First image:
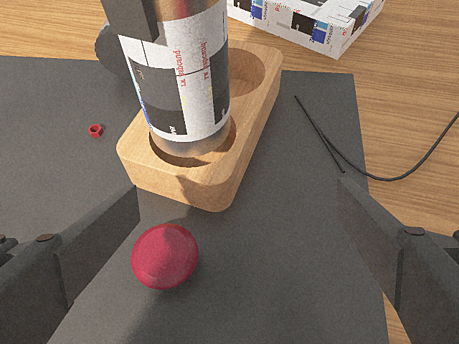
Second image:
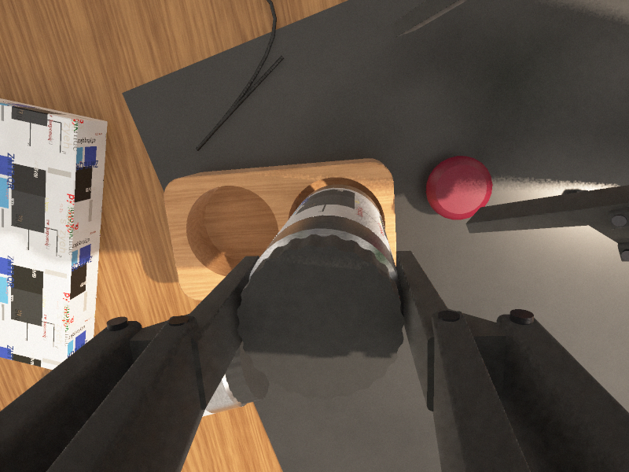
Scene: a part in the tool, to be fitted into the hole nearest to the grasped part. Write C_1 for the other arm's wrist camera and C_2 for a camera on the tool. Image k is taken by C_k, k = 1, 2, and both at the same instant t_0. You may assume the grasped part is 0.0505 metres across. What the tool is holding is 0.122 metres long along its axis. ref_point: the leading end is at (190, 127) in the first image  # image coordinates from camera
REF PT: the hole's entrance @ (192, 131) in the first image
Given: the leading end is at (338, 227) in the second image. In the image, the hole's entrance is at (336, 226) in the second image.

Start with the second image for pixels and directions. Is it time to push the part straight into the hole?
Yes. It's lined up and straight, so push it straight in.
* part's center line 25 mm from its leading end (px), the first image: (185, 98)
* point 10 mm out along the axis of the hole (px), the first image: (190, 121)
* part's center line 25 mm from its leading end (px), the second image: (335, 238)
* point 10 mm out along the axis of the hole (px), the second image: (335, 230)
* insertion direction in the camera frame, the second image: [0.09, -0.25, 0.96]
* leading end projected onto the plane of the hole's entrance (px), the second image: (338, 225)
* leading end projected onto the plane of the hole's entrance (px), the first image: (191, 133)
